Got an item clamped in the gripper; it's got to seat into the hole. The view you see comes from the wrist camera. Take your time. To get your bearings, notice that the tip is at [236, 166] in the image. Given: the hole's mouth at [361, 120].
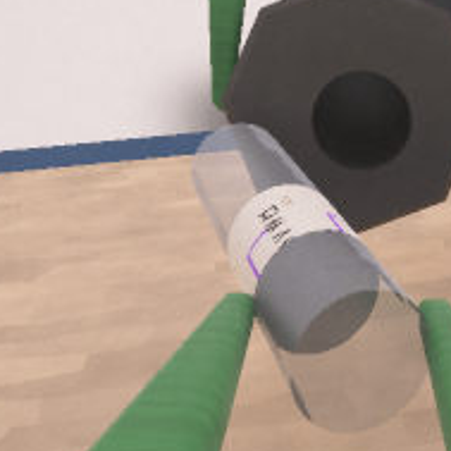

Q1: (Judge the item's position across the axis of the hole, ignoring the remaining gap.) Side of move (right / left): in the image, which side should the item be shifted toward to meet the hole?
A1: Right

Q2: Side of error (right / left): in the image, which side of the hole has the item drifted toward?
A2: Left

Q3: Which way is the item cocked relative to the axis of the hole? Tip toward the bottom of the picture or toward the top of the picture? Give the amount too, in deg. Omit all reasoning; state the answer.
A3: 7° up

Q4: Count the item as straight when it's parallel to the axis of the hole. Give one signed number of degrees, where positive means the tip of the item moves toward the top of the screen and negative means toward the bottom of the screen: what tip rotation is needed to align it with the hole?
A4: -7

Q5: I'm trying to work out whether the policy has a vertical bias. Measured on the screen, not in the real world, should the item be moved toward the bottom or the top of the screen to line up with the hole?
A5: Top

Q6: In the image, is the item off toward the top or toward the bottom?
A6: Bottom
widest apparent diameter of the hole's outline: 100 px
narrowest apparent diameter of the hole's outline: 98 px
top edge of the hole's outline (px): [361, 70]
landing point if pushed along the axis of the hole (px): [243, 156]
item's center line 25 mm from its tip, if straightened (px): [219, 192]
